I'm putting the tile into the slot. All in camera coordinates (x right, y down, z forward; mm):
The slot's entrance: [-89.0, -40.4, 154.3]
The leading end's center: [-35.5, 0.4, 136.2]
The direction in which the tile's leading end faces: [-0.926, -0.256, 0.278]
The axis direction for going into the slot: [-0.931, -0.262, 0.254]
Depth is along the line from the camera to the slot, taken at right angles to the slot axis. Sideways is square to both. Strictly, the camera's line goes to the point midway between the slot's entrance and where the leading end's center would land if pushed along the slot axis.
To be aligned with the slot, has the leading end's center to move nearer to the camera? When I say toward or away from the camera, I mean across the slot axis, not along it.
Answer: No

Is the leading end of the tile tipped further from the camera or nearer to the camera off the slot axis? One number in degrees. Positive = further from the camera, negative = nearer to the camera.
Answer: 1

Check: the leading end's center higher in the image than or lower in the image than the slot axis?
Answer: Lower
